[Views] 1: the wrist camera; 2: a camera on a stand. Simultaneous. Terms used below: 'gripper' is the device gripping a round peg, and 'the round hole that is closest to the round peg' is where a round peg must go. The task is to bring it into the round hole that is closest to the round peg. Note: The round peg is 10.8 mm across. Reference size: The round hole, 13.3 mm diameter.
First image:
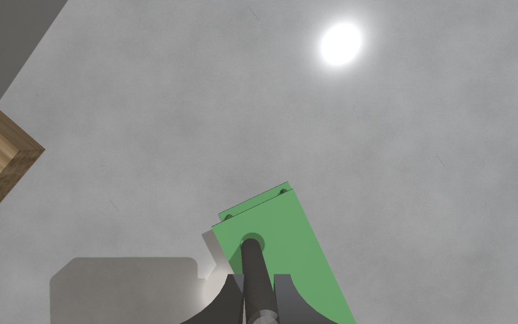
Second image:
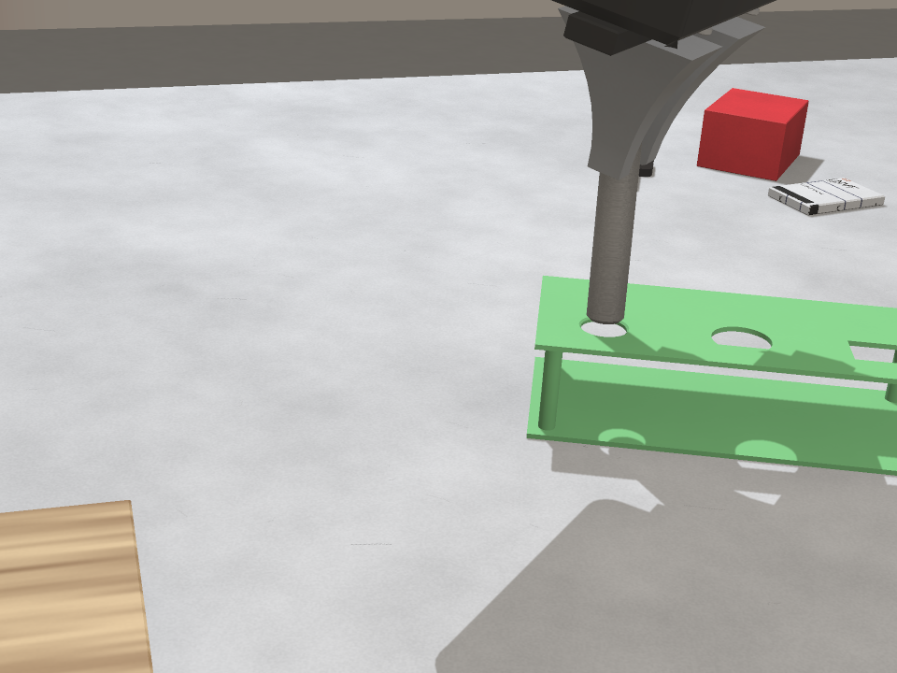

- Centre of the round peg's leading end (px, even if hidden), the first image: (250, 247)
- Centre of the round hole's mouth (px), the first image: (252, 244)
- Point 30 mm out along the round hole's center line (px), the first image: (250, 268)
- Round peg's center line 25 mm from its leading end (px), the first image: (253, 264)
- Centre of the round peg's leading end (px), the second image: (604, 319)
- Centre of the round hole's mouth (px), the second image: (604, 326)
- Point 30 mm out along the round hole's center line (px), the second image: (615, 228)
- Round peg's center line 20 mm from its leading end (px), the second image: (611, 252)
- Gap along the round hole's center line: 3 mm
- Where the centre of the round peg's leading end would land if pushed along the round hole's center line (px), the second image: (603, 327)
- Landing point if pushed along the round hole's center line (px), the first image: (250, 245)
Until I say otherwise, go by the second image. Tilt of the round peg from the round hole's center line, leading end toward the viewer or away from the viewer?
Toward
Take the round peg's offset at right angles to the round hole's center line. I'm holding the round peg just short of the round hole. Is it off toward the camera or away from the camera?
It's off toward the camera.
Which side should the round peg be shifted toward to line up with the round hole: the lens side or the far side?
the far side
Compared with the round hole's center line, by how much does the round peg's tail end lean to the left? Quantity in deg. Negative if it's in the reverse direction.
+1
